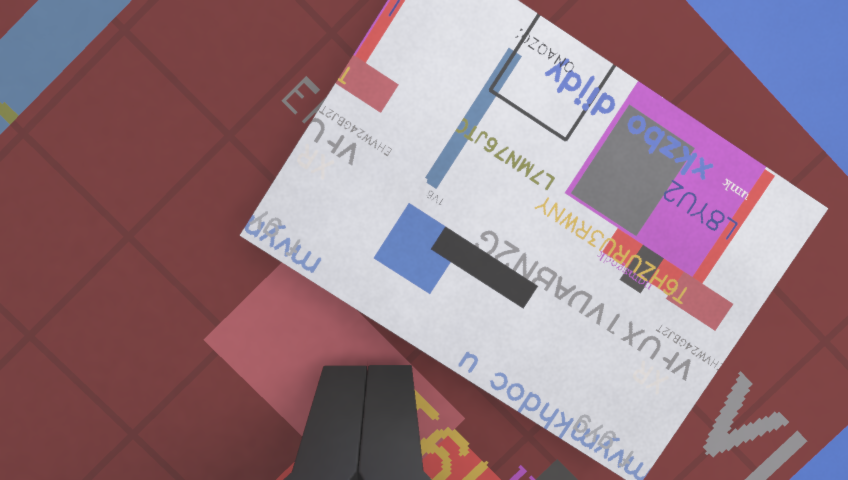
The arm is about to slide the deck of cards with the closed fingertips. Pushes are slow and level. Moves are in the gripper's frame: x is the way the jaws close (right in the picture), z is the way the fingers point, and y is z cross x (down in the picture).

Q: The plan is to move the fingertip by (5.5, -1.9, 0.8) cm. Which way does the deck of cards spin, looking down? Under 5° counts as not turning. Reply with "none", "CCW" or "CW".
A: CCW

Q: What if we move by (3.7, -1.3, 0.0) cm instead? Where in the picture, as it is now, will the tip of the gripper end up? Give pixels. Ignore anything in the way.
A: (541, 346)
